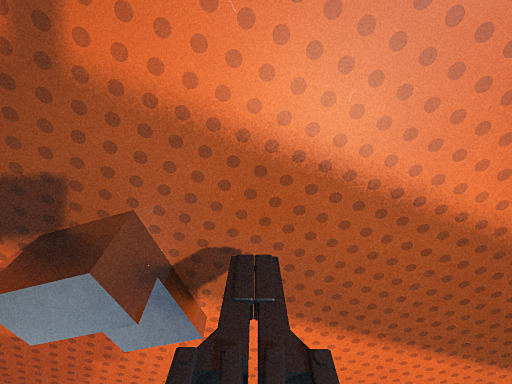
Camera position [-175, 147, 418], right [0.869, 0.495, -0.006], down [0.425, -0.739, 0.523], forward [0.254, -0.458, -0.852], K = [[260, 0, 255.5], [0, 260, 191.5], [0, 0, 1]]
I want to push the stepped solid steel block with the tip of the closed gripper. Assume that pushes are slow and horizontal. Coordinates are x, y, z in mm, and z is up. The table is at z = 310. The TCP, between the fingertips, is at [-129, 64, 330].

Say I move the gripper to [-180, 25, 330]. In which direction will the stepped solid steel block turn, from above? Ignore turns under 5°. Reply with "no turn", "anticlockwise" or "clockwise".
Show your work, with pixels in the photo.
The push goes from [254, 264] to [127, 274].
In the photo, it goes mostly left.
The center of mass is at [110, 290]. Projected to the push's height, it's at [106, 296].
The push's line passes above the center of mass.
Pushing left, above the center of mass, turns it counterclockwise.
Answer: anticlockwise
